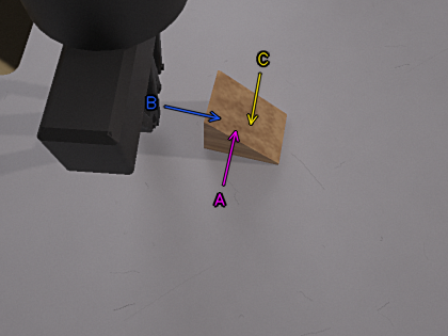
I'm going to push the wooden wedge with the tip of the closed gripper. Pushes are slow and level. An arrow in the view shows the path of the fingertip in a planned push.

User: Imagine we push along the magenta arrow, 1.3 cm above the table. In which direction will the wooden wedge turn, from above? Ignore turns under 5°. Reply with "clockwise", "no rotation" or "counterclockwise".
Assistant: no rotation
